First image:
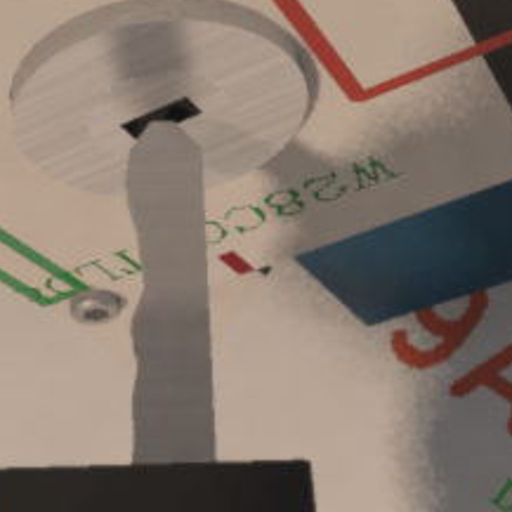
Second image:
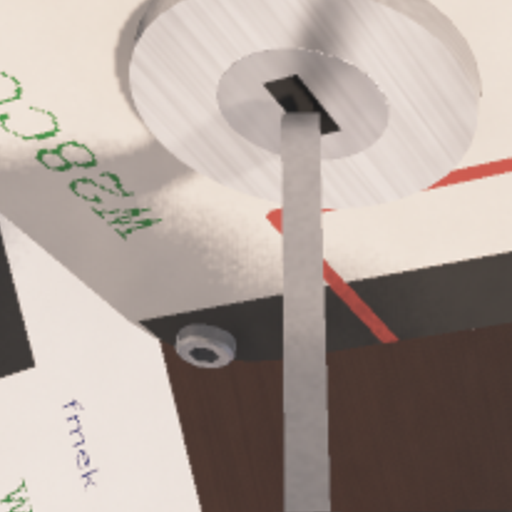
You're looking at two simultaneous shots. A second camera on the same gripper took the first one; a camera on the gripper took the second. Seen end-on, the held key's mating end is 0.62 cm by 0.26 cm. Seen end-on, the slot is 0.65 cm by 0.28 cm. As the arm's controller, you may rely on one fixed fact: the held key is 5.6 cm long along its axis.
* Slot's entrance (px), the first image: (160, 118)
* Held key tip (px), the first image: (162, 132)
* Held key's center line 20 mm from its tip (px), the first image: (168, 334)
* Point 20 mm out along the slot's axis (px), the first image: (187, 335)
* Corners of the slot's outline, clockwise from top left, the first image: (118, 124), (186, 95), (203, 112), (136, 140)
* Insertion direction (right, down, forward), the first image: [-0.11, -0.92, 0.37]
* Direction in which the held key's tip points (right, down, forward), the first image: [-0.03, -0.86, 0.51]
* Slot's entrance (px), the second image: (302, 106)
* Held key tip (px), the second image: (300, 122)
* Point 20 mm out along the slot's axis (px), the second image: (261, 354)
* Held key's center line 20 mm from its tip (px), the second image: (304, 362)
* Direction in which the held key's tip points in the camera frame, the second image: [-0.03, -0.86, 0.51]
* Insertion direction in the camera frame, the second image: [0.12, -0.89, 0.43]
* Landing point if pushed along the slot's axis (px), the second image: (303, 107)
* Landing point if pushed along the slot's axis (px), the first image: (161, 118)
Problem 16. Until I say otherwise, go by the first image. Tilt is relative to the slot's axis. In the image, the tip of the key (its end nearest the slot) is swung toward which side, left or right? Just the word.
right
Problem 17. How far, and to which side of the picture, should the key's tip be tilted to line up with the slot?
4.2° to the left
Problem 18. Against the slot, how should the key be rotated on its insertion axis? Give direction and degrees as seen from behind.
Anticlockwise 29.2°
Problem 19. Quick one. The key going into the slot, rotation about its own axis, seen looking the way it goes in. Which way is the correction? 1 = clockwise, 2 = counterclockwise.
2
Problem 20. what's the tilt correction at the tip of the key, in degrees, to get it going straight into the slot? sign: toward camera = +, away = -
+8.8°
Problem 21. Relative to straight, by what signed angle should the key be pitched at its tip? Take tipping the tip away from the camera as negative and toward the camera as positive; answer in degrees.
+8.8°
